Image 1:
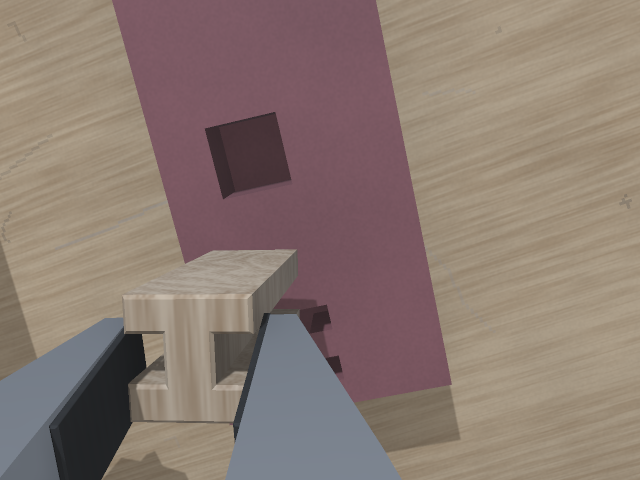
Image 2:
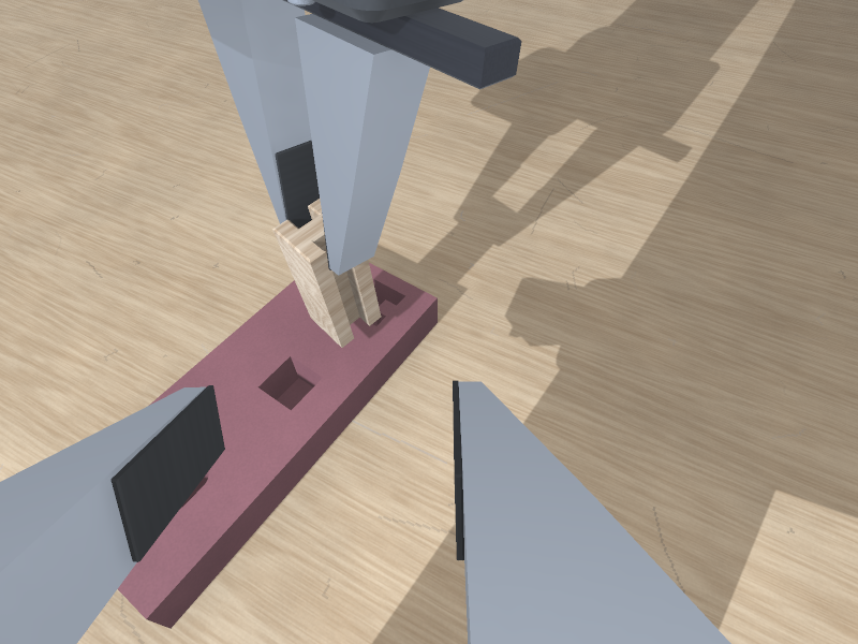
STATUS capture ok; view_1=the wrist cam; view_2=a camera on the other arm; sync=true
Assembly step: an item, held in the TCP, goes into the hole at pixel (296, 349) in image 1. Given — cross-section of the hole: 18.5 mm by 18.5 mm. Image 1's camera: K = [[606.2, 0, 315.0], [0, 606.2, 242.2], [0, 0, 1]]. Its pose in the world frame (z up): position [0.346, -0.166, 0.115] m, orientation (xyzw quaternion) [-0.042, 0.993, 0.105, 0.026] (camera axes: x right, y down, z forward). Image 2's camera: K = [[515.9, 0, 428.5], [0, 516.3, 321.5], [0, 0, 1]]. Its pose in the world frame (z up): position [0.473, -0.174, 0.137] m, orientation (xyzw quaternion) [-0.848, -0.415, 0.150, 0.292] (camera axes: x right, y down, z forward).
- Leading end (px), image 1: (256, 291)
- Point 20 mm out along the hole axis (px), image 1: (287, 388)
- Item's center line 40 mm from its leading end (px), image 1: (202, 346)
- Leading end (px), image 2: (346, 318)
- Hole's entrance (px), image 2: (372, 300)
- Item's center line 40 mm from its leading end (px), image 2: (321, 242)
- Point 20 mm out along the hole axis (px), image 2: (367, 264)
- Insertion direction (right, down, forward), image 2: [0.01, 0.62, 0.78]
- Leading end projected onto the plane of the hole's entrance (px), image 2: (349, 334)
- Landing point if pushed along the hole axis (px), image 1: (263, 279)
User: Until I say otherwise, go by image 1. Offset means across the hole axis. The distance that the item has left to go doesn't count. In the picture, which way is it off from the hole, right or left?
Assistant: left
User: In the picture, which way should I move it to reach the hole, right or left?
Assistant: right
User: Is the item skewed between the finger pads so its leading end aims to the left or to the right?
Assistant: Right
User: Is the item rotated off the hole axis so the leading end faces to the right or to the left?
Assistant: Right
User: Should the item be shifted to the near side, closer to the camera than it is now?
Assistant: No
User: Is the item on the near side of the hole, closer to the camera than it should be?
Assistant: Yes
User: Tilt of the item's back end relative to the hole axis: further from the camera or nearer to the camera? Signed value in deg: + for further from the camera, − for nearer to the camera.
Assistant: -4
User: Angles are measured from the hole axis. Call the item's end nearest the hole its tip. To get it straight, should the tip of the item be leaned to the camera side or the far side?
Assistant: Lean it 4° to the camera side.
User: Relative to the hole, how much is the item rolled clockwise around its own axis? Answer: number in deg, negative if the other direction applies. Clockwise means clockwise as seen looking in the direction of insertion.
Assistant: 11
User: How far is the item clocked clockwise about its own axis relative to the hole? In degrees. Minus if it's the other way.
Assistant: 11
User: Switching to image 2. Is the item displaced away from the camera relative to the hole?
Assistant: No
